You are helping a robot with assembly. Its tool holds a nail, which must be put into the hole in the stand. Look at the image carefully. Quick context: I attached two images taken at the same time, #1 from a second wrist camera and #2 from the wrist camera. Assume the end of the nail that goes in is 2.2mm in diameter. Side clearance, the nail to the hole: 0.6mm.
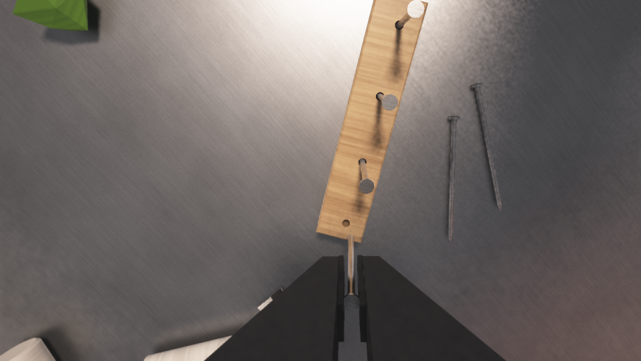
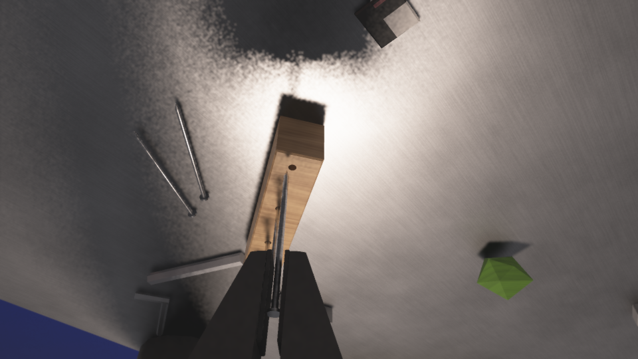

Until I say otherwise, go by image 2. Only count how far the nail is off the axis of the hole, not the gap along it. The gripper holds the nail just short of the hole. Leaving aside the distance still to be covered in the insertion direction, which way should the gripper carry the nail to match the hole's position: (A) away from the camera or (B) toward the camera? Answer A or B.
A
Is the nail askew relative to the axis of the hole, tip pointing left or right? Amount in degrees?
0°
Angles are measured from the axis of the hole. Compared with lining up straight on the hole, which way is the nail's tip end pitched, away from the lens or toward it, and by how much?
Toward the lens, 2°
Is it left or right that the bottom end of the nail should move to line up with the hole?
Right
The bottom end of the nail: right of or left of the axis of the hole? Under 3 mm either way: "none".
none
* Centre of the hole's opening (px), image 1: (346, 223)
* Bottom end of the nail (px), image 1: (350, 234)
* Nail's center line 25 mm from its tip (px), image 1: (350, 256)
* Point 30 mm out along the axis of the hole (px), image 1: (345, 251)
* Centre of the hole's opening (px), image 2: (292, 167)
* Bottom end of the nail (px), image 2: (286, 170)
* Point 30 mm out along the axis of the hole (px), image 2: (287, 224)
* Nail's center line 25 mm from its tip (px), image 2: (282, 221)
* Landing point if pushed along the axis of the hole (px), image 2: (287, 162)
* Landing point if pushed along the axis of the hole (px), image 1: (350, 229)
